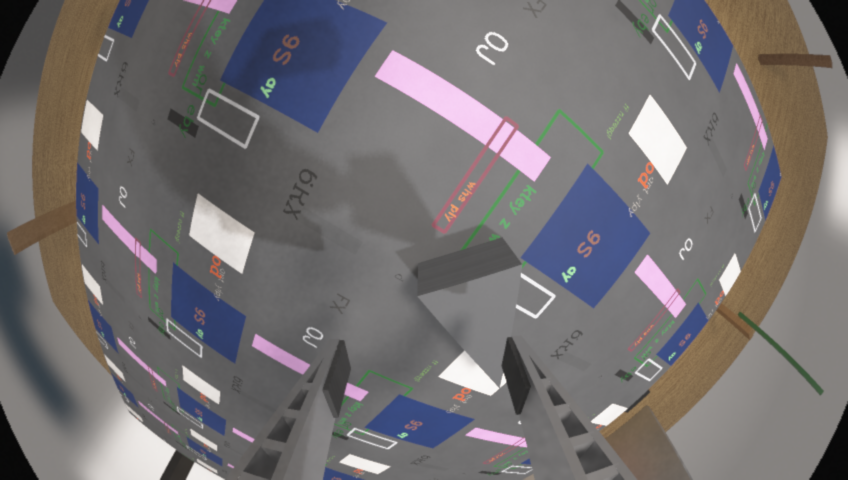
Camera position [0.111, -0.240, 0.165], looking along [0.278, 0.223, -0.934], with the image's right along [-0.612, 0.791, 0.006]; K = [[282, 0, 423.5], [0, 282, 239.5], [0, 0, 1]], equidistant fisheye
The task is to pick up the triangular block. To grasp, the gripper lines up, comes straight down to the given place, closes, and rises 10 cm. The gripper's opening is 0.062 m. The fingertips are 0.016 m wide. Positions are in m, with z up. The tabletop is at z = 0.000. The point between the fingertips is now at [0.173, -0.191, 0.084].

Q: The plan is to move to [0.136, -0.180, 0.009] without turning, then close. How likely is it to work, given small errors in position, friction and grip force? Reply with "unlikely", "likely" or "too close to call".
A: too close to call

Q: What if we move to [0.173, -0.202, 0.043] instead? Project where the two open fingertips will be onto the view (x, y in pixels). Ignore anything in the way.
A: [346, 287] and [468, 285]

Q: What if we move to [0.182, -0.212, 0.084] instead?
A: [293, 339] and [447, 344]

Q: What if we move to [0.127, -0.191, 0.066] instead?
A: [418, 253] and [567, 249]

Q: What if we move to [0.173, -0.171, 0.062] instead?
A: [393, 343] and [520, 337]
